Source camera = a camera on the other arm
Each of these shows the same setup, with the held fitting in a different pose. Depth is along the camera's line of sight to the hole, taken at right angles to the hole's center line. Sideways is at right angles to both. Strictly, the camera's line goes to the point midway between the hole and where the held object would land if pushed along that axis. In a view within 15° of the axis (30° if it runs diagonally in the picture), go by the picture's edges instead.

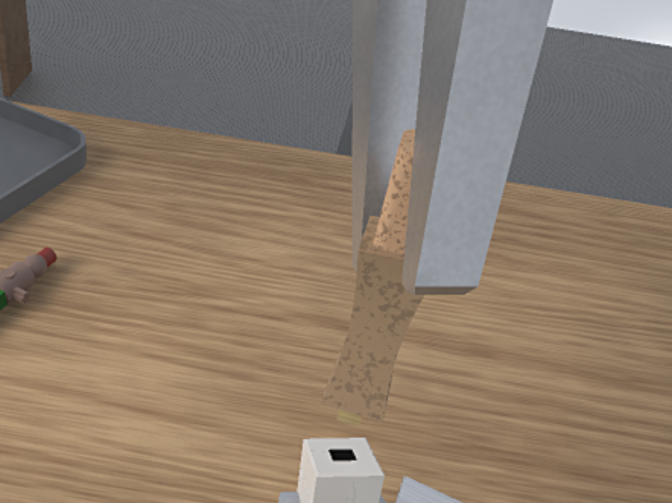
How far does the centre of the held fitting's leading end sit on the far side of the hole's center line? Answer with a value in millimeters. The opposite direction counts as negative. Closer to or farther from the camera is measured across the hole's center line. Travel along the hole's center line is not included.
0

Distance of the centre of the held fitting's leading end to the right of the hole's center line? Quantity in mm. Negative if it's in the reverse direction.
0

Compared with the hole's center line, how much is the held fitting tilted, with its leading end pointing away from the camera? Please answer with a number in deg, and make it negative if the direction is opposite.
16
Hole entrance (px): (342,455)
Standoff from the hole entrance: 9 mm

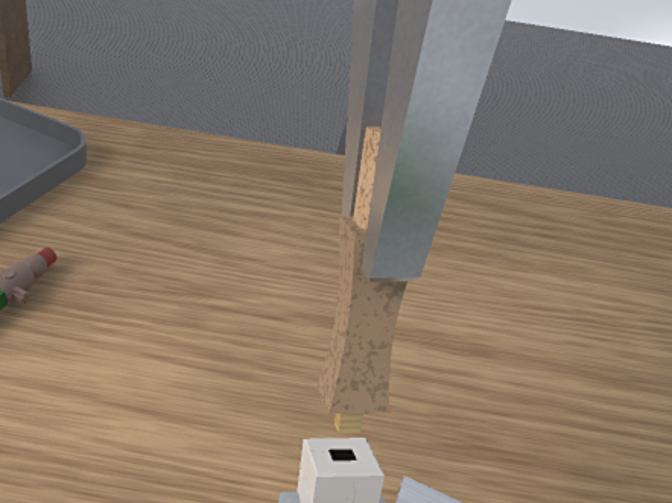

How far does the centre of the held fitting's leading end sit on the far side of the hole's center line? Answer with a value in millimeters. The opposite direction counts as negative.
0

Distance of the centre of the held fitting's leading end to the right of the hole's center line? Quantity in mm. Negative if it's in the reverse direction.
0

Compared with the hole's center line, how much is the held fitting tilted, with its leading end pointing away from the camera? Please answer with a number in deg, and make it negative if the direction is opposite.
0
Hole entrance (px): (342,455)
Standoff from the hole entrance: 6 mm

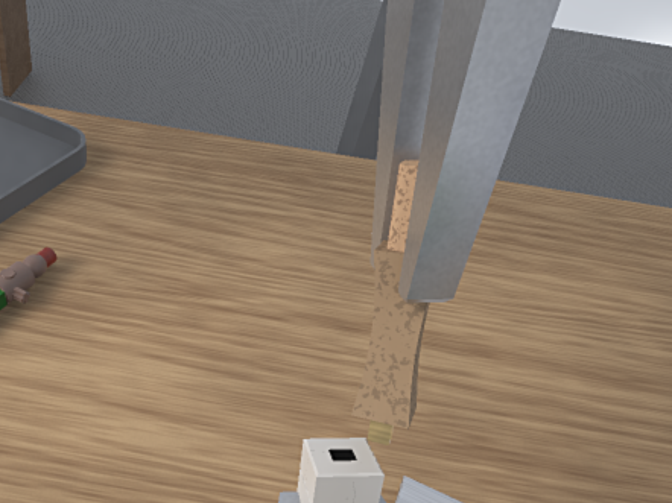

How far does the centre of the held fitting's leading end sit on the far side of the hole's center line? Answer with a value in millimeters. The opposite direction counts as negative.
7

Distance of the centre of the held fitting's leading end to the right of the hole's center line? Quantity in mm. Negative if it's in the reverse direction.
6

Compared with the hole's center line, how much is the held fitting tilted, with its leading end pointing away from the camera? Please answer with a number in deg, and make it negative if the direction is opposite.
-3
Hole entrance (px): (342,455)
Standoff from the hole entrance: 0 mm

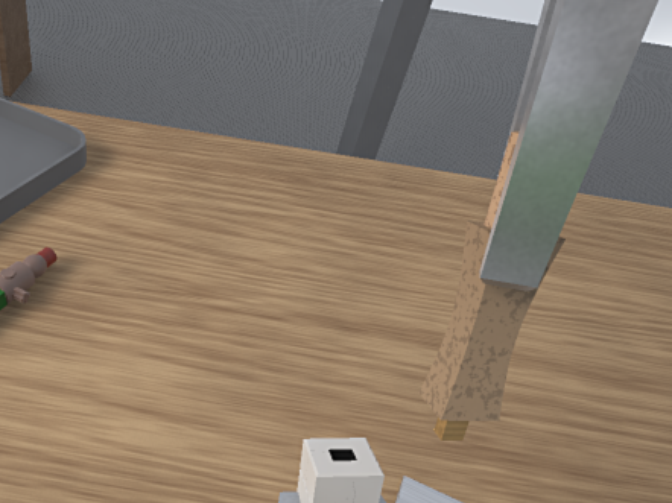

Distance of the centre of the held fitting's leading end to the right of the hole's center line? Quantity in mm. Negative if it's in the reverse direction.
17

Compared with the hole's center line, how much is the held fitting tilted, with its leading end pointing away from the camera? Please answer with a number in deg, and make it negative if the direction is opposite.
-2
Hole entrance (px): (342,455)
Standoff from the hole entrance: 5 mm

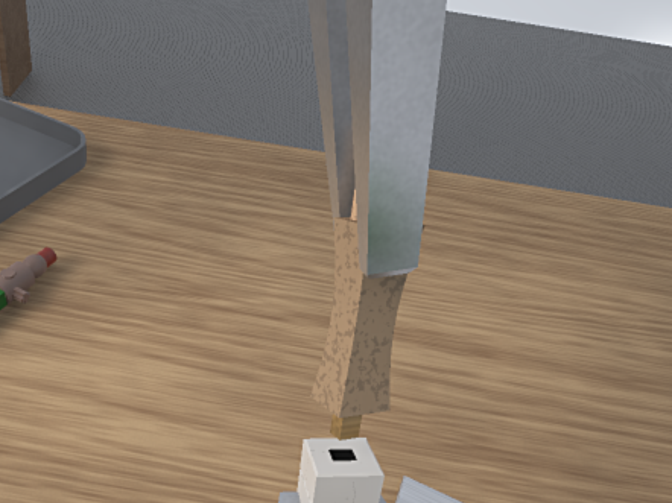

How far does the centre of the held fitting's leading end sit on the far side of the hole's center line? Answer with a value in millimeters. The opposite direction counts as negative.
-2

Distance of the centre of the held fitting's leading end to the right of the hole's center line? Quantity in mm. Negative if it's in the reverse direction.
0

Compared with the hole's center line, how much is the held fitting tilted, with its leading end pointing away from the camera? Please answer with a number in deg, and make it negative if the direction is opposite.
-8
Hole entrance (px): (342,455)
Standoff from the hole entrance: 6 mm

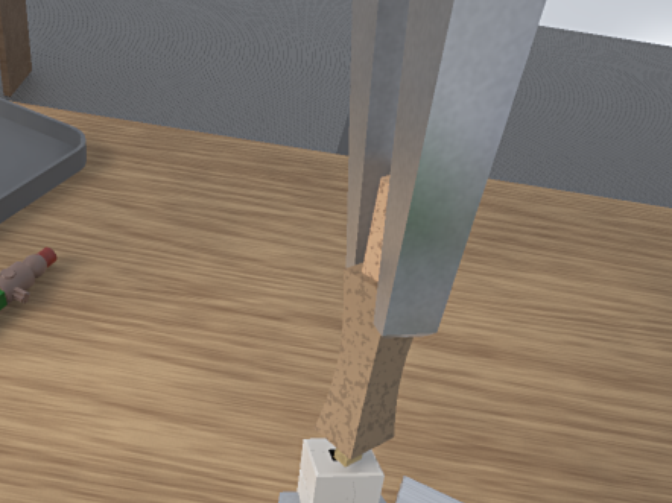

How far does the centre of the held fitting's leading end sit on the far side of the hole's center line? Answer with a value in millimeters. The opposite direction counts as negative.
-3

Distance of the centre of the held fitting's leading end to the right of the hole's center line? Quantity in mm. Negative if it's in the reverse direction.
1

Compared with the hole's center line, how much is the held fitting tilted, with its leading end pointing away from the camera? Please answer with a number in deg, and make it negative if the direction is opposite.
7
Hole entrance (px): (342,455)
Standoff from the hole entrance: 2 mm

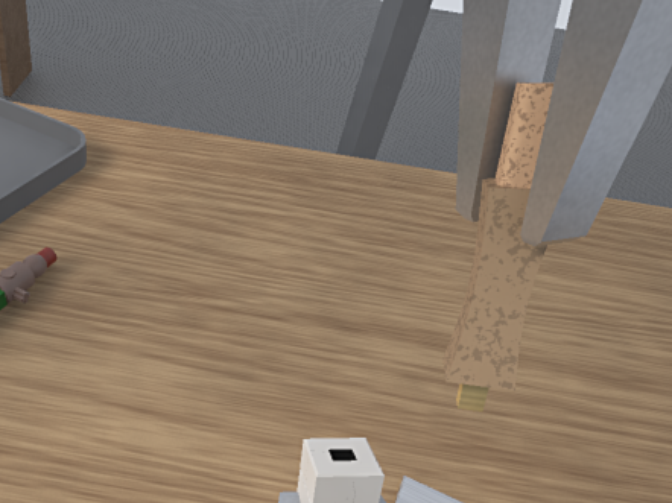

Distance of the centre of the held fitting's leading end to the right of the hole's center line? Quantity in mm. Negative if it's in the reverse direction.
19

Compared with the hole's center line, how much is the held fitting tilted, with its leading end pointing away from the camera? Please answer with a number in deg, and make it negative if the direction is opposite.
-2
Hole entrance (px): (342,455)
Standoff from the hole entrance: 12 mm

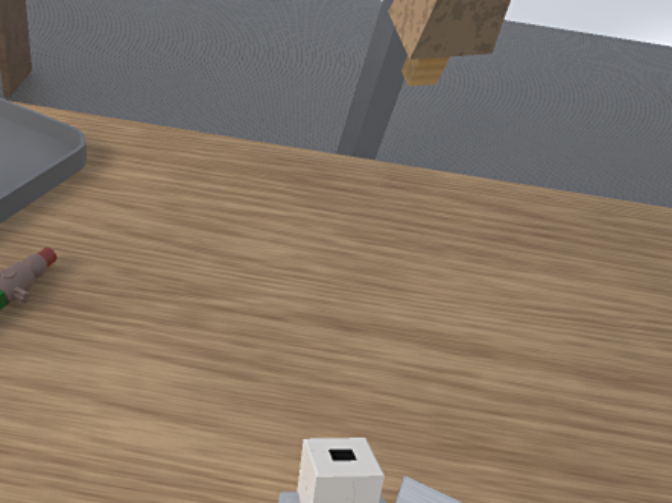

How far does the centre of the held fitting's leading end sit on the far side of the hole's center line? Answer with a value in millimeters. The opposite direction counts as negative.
-1

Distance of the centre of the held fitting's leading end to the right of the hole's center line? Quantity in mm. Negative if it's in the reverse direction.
2

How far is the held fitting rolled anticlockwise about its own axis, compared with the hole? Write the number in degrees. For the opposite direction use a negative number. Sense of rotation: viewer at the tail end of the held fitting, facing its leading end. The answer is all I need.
7

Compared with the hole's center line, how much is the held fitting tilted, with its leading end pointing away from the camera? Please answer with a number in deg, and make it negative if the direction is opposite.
33
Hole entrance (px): (342,455)
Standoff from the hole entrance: 62 mm
